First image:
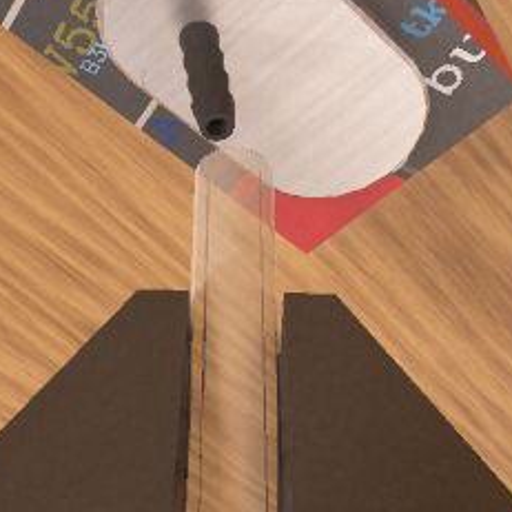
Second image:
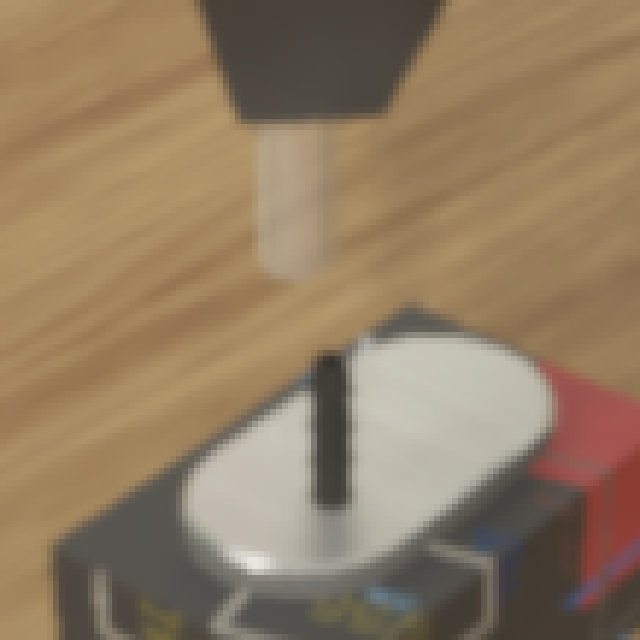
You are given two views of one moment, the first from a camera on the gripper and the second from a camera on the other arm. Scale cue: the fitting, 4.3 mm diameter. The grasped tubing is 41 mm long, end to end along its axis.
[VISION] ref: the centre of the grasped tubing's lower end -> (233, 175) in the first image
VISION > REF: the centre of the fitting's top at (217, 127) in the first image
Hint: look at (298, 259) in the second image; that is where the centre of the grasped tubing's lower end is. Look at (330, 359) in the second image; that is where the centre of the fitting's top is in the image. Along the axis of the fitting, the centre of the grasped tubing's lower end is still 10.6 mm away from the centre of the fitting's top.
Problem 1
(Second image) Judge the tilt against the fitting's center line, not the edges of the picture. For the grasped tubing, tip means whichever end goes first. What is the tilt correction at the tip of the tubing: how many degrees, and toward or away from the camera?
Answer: 8° toward the camera
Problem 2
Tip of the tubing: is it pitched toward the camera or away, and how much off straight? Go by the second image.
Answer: Away, 8°
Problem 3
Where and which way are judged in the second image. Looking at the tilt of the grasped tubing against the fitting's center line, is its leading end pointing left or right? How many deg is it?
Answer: left, 1°
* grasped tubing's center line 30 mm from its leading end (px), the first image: (233, 448)
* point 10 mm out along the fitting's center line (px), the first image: (231, 195)
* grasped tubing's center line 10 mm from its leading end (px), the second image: (297, 167)
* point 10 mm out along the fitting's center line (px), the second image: (330, 263)
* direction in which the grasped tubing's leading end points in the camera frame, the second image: [0.00, 0.76, 0.65]
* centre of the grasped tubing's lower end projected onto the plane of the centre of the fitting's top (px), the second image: (299, 361)
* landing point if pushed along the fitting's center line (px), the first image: (218, 103)
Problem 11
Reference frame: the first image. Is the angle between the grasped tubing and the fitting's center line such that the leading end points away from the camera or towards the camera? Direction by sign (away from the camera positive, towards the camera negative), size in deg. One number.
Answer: 2
